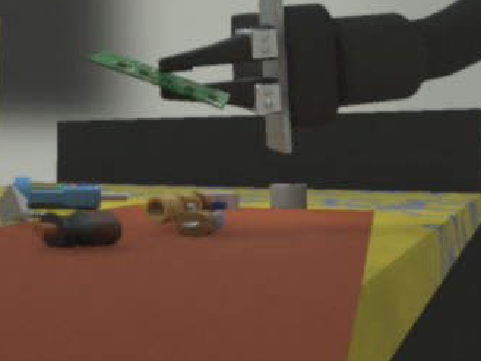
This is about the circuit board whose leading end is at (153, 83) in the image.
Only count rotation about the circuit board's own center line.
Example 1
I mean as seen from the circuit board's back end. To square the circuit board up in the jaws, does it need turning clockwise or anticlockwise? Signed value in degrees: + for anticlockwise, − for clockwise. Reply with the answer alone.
-21.7
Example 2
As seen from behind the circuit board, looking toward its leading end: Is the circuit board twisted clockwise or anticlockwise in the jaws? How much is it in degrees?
21.7° anticlockwise
